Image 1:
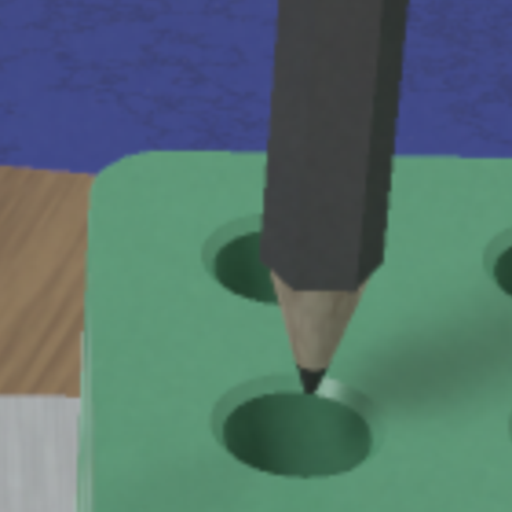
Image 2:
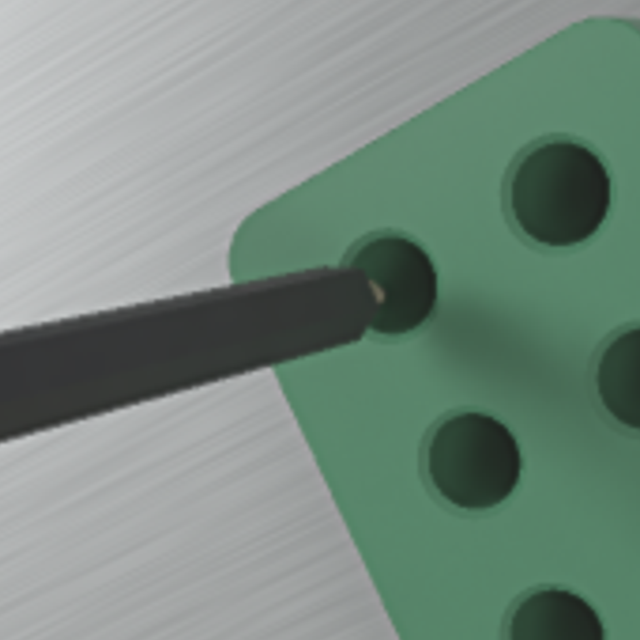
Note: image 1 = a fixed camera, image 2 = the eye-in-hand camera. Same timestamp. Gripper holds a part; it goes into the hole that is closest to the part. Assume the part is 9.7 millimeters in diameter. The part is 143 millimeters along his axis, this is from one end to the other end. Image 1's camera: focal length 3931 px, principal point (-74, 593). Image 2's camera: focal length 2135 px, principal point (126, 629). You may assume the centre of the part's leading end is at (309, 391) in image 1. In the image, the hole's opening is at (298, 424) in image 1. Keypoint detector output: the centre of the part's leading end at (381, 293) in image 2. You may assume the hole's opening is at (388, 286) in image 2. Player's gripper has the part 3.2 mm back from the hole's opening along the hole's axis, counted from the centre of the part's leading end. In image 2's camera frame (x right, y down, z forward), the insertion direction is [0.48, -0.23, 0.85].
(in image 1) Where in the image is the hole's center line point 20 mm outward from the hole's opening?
(316, 213)
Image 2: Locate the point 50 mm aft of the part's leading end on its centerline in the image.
(198, 338)
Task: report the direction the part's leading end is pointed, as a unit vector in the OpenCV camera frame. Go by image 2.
[0.48, -0.22, 0.85]
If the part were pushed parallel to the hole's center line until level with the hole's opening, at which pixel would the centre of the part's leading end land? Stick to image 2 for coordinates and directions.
(391, 291)
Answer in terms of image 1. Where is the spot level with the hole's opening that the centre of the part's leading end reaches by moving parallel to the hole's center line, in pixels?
(307, 424)
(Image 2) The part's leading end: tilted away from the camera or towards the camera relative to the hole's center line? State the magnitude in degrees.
0°
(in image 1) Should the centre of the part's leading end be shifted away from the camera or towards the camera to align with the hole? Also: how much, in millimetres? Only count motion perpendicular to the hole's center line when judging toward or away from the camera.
towards, 0.2 mm
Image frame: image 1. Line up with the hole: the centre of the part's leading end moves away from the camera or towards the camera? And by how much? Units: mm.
towards, 0.2 mm
